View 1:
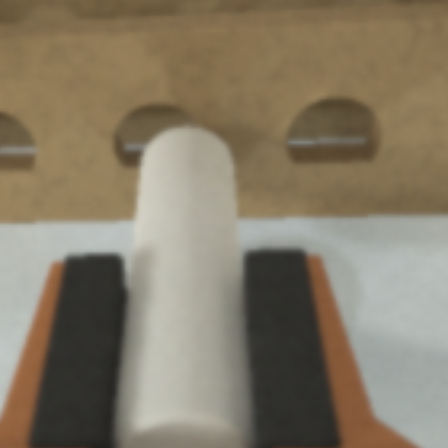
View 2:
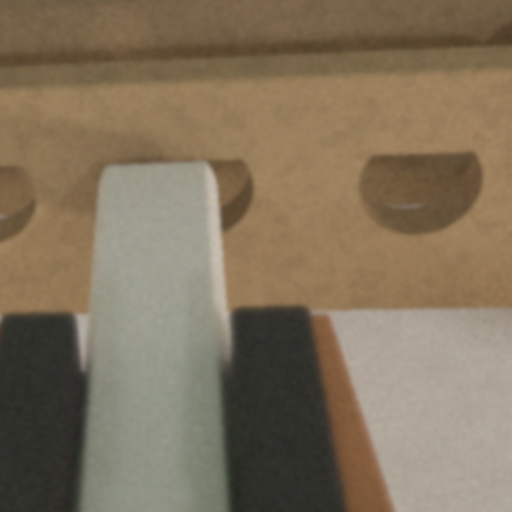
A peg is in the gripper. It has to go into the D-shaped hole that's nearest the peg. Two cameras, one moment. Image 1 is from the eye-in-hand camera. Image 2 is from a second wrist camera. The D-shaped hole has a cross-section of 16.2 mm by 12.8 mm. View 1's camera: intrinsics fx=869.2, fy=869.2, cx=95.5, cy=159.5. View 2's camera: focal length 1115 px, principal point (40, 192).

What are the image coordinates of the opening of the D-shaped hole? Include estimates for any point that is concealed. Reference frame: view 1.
(158, 144)
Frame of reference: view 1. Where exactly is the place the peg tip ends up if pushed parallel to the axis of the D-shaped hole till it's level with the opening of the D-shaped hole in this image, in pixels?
(187, 155)
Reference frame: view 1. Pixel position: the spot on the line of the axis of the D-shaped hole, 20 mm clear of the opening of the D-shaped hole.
(154, 208)
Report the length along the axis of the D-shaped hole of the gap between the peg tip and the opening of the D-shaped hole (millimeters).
3.4 mm
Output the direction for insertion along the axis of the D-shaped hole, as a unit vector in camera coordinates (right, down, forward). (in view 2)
[0.09, -0.51, 0.85]
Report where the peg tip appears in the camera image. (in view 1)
(187, 165)
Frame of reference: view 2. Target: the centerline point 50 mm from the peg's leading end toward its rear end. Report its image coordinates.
(156, 467)
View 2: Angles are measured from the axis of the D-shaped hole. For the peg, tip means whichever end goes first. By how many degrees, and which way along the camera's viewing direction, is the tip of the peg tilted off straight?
2° toward the camera
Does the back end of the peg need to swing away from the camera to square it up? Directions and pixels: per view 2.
No
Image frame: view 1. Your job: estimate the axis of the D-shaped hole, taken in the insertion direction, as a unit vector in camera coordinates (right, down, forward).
[0.09, -0.51, 0.85]
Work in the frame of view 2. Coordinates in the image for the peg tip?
(157, 189)
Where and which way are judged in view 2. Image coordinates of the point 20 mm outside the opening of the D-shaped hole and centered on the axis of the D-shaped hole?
(198, 274)
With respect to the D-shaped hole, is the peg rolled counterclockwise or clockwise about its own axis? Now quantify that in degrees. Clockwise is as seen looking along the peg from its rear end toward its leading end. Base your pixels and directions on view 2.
Counterclockwise, 1 degree
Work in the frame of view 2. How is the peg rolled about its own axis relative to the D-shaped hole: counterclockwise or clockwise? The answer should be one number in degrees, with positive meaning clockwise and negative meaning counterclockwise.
-1
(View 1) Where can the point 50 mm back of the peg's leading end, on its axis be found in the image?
(185, 362)
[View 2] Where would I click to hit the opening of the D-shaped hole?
(194, 190)
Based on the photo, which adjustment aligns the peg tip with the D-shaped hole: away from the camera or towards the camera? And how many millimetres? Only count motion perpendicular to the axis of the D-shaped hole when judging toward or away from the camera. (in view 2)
Away, 2.4 mm
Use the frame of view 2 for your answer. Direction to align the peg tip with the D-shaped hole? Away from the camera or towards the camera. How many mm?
Away, 2.4 mm
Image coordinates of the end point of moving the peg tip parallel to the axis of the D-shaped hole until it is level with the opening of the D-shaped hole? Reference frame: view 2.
(157, 176)
